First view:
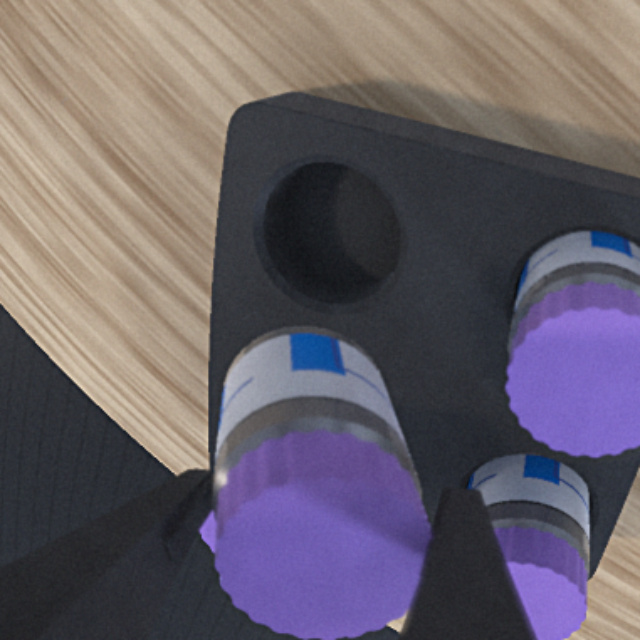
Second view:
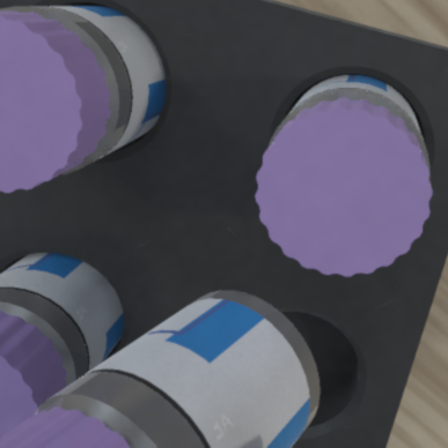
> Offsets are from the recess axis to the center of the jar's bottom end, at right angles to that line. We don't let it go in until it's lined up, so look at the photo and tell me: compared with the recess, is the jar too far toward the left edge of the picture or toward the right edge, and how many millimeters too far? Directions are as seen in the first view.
Toward the right edge, 3.0 mm
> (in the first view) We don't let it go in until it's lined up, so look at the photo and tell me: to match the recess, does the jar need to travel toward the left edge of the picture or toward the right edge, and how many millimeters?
Toward the left edge, 3.0 mm
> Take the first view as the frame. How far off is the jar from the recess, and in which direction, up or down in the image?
24.1 mm down
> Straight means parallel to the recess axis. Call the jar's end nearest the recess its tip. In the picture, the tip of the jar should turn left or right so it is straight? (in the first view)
right
